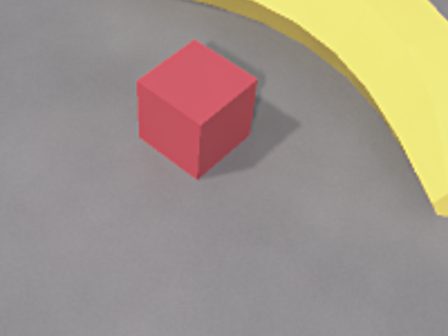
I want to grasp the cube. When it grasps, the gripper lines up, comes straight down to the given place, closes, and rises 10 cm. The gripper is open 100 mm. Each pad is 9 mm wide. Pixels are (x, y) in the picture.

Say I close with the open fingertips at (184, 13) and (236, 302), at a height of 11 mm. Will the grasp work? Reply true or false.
true
